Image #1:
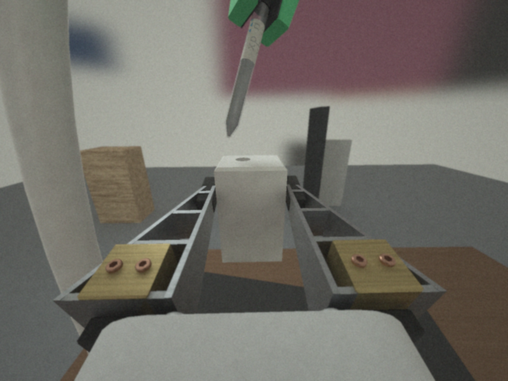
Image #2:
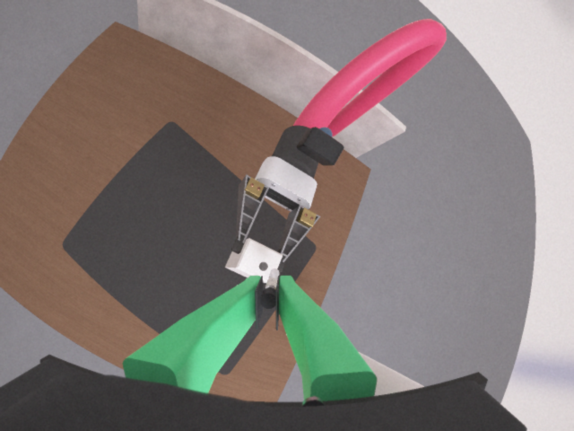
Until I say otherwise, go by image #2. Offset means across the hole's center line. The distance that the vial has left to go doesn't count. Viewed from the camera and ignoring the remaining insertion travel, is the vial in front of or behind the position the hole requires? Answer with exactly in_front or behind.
behind
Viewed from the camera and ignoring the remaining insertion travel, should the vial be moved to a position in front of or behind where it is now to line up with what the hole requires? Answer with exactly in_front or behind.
in_front
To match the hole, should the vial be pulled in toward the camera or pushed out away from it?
Pulled in
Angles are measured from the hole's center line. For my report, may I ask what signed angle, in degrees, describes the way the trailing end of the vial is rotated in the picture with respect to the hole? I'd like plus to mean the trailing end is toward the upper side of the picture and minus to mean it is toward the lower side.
-12°
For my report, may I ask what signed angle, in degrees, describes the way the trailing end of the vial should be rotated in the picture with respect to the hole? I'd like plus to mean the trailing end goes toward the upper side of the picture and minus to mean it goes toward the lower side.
+12°
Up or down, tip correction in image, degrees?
Down 12°
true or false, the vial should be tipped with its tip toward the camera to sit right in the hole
true
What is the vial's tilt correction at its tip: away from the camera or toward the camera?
The tip needs 23° toward the camera.
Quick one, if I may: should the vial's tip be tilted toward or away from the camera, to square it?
Toward
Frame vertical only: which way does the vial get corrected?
Toward the top
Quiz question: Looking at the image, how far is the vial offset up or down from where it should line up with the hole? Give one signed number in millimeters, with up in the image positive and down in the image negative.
-4.2 mm
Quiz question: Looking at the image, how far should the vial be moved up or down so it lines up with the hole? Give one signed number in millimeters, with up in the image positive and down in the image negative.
+4.2 mm
